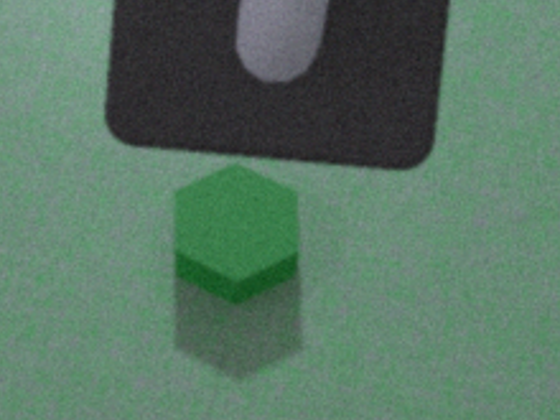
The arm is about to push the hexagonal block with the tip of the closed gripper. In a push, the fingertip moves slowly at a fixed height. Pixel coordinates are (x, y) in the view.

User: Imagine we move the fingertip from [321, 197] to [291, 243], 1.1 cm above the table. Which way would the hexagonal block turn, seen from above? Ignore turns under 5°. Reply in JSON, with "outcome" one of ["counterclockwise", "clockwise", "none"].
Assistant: {"outcome": "clockwise"}

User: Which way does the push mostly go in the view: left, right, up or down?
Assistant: down
